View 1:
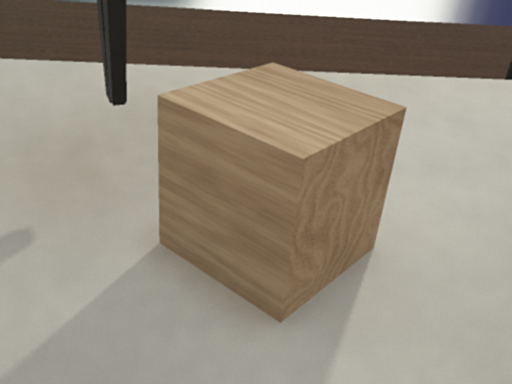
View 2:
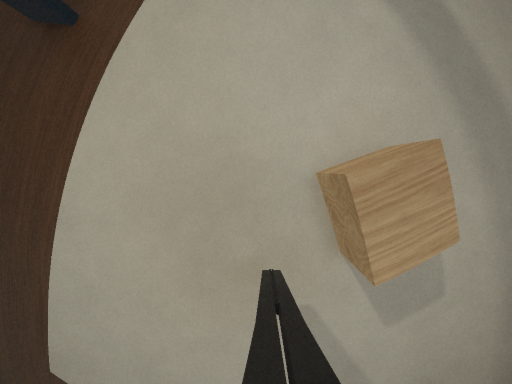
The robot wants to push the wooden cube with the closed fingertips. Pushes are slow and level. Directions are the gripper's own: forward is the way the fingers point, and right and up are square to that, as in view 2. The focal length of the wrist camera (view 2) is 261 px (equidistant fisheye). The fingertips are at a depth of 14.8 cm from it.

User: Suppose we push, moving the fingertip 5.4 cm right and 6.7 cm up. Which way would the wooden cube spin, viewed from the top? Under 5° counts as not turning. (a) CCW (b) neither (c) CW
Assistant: c

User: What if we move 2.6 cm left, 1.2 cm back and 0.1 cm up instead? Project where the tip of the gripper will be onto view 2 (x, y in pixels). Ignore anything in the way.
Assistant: (224, 278)

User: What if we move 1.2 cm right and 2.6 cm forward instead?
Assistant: (286, 259)

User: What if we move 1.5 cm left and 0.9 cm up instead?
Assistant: (245, 259)

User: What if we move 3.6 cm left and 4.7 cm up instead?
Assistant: (208, 193)

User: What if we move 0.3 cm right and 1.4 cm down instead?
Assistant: (275, 294)

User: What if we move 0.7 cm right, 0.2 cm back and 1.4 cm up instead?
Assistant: (284, 252)

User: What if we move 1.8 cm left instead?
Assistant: (239, 273)
